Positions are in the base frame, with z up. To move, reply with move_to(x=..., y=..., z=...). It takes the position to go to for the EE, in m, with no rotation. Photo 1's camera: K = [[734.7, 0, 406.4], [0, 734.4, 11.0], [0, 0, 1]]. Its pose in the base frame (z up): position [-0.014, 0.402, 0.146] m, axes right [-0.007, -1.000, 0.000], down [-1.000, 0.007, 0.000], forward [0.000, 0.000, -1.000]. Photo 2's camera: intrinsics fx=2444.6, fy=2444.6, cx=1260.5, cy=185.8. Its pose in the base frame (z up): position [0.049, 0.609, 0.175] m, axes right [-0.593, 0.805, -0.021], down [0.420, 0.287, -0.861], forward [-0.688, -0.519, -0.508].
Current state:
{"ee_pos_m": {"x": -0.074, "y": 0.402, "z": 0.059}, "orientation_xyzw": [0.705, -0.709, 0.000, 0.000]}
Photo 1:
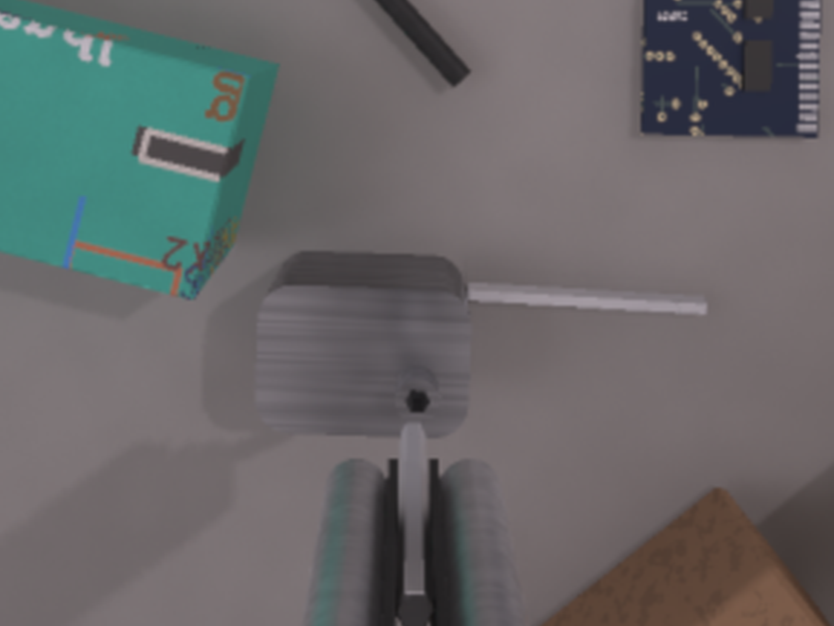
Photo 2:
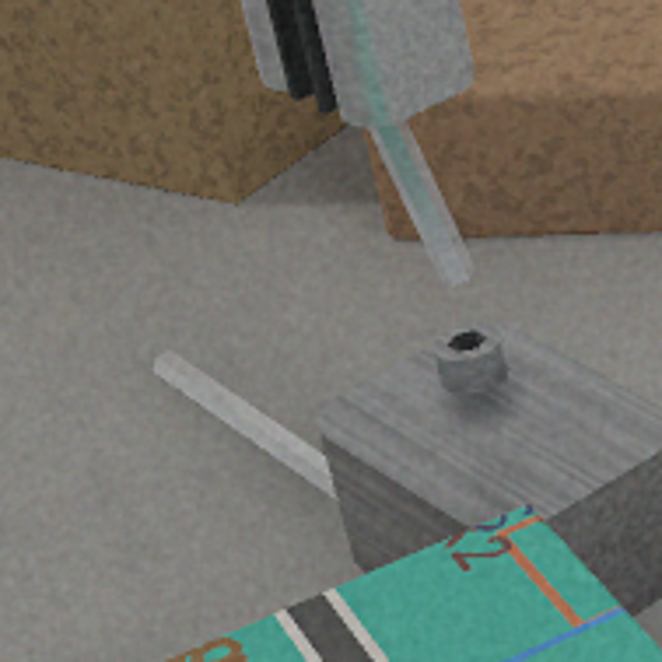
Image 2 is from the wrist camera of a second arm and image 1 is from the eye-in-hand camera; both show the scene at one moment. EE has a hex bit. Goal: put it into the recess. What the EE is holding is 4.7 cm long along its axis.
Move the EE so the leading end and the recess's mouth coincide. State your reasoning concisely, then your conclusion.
Now at {"x": -0.074, "y": 0.402, "z": 0.059}
Move by {"x": 0.000, "y": -0.001, "z": -0.009}
x: -0.074 + 0.000 = -0.074
y: 0.402 - 0.001 = 0.401
z: 0.059 - 0.009 = 0.050
Answer: move_to(x=-0.074, y=0.401, z=0.050)
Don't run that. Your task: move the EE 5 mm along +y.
move_to(x=-0.074, y=0.407, z=0.059)
